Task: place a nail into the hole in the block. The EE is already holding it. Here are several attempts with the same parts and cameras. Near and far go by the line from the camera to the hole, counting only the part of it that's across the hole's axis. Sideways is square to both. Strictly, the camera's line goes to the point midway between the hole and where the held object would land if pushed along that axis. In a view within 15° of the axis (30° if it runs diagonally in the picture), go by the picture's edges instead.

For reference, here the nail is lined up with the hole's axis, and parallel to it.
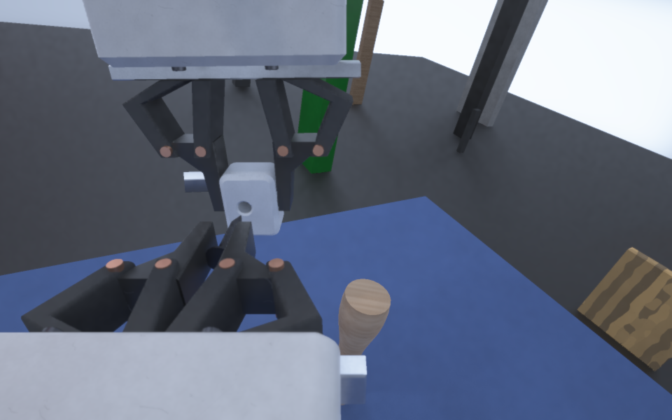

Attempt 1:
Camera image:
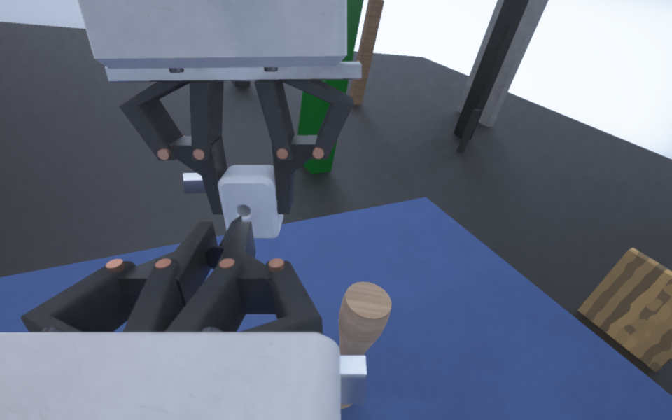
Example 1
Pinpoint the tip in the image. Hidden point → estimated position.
(240, 216)
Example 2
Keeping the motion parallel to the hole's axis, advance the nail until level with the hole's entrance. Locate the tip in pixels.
(243, 211)

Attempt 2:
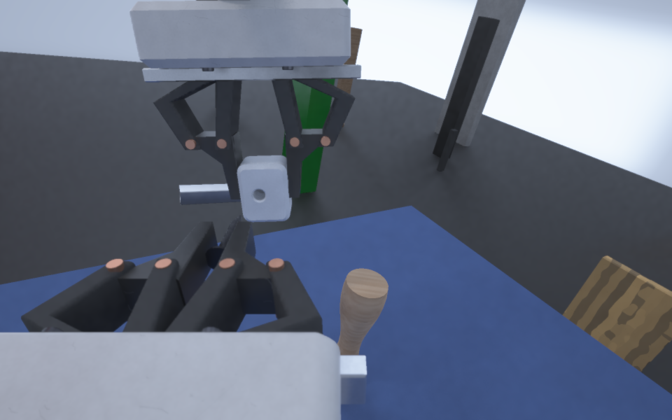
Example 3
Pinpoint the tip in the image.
(240, 216)
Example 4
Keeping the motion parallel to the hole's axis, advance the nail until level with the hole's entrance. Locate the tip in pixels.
(251, 192)

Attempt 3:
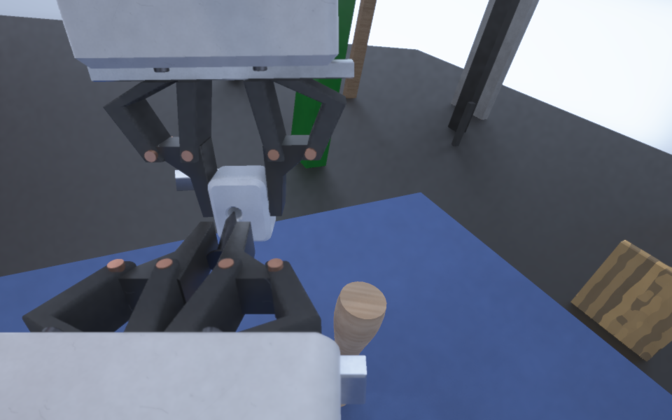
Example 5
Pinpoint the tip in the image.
(233, 212)
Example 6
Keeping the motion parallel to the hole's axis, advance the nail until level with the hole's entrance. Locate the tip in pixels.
(233, 211)

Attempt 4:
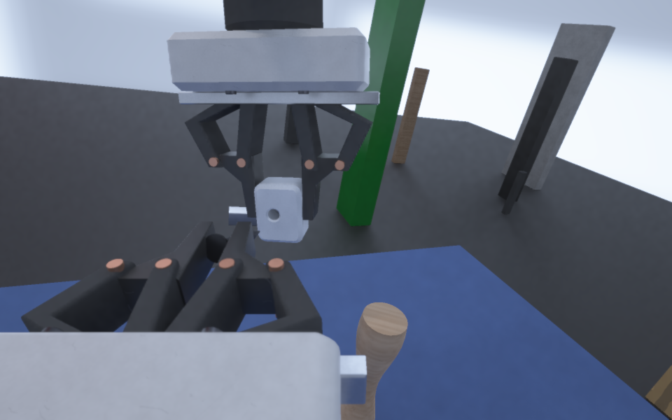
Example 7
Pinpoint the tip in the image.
(259, 231)
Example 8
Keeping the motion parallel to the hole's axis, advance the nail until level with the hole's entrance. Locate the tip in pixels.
(277, 210)

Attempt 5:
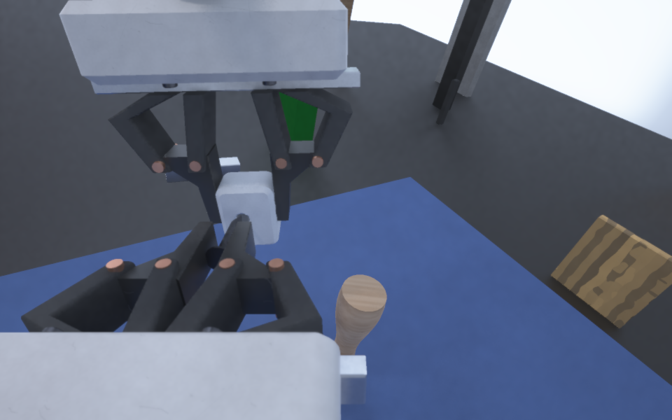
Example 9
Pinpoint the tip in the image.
(240, 216)
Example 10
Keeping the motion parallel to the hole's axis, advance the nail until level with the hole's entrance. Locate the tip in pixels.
(241, 214)

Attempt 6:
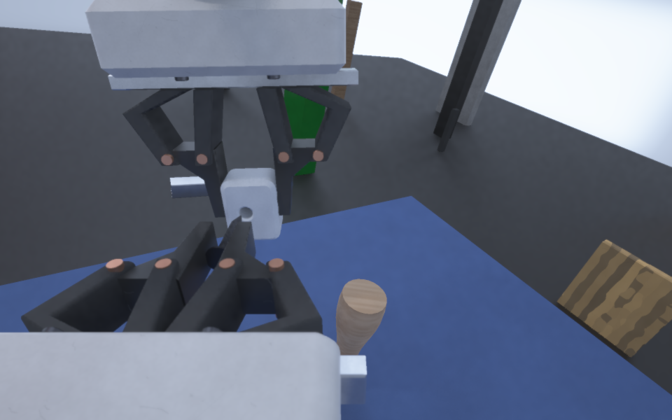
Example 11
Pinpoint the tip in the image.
(240, 216)
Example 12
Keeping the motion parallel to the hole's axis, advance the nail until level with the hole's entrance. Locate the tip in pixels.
(244, 207)

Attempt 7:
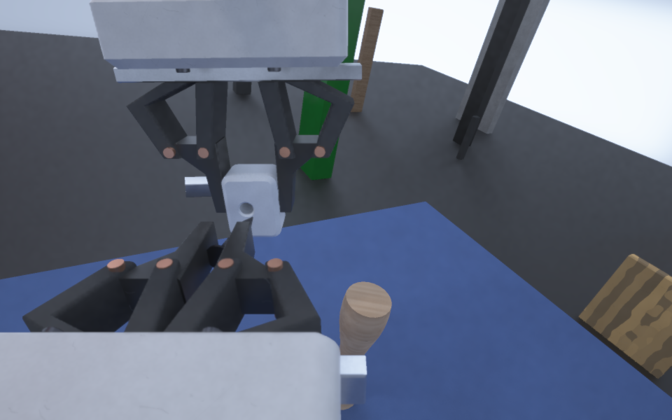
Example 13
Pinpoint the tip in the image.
(252, 217)
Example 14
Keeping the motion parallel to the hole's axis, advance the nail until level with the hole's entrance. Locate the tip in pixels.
(256, 209)
